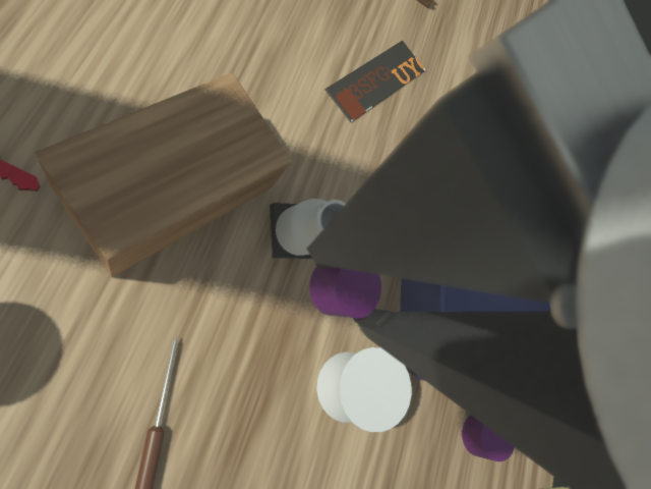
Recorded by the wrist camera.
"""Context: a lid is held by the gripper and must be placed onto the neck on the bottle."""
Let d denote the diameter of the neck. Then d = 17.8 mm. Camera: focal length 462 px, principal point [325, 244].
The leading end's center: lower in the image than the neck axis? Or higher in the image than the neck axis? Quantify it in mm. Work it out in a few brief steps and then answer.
Leading end at [332, 286], neck at [336, 220]
Gap along the axis ≈ 11.5 mm
Pushed straight on, it lands at [321, 286]
Its miss has a component of 63.8 px toward the bottom of the picture
Scale that way ≈ 2.36 px/mm
Offset = 63.8 / 2.36 = 27.0 mm
Final answer: 27.0 mm lower

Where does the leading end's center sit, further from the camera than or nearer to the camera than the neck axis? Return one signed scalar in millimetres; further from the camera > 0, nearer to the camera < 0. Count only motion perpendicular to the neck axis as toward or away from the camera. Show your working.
Leading end at [332, 286], neck at [336, 220]
Gap along the axis ≈ 11.5 mm
Pushed straight on, it lands at [321, 286]
Its miss has a component of 22.8 px nearer to the camera
Scale that way ≈ 2.17 px/mm
Offset = 22.8 / 2.17 = 10.5 mm
Final answer: -10.5

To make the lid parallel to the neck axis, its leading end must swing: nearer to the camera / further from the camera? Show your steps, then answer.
If it were straight, the lid would be seen about 23° from end-on
It's seen about 39° from end-on
Its rear end leans 39 - 23 = 16° further from the camera, so its leading end points nearer to the camera
Final answer: further

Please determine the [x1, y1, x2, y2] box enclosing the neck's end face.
[317, 199, 354, 240]

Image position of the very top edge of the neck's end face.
[333, 199]

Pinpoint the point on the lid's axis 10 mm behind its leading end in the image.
[348, 287]

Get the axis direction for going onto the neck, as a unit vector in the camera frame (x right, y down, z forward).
[-0.38, 0.06, 0.92]

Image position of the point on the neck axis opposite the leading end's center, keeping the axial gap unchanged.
[347, 217]

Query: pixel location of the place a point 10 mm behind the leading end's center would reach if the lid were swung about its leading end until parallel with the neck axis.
[342, 287]
